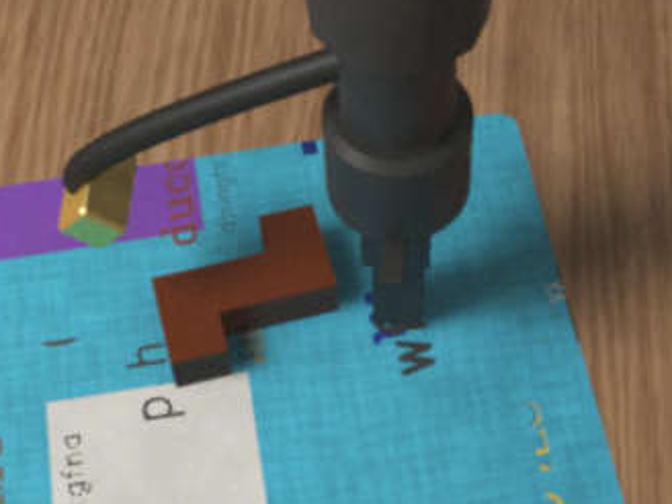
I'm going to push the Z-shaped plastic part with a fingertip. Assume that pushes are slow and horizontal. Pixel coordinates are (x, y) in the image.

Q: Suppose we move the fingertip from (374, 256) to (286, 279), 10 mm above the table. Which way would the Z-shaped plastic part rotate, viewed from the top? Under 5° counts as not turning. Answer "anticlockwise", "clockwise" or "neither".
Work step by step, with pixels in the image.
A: In the image, it goes mostly left.
The center of mass is at (245, 294).
The push's line passes through the center of mass.
Pushing left, through the center of mass, slides it with almost no turn.
Answer: neither
